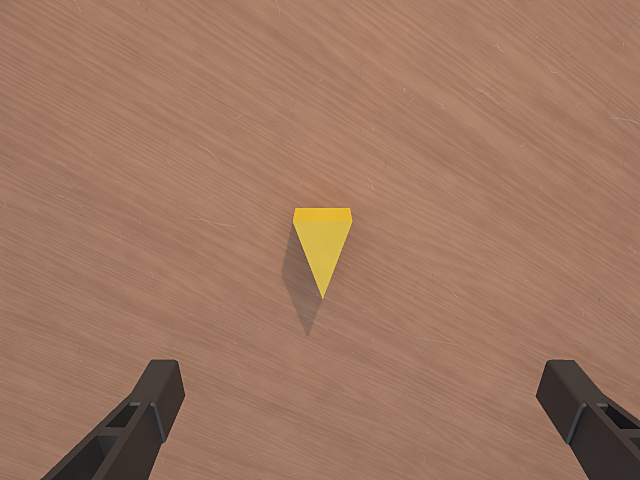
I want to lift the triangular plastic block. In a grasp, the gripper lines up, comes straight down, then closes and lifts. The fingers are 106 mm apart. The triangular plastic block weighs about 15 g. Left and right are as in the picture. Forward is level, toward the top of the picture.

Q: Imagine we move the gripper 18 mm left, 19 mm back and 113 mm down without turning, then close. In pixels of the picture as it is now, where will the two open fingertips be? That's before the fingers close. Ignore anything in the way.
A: [222, 259] and [400, 259]

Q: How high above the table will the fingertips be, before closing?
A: 9 mm

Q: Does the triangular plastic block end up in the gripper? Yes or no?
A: Yes

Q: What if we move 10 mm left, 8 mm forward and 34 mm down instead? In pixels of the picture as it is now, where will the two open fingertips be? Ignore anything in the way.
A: [183, 294] and [468, 293]

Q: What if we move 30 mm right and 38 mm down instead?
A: [292, 305] and [566, 305]
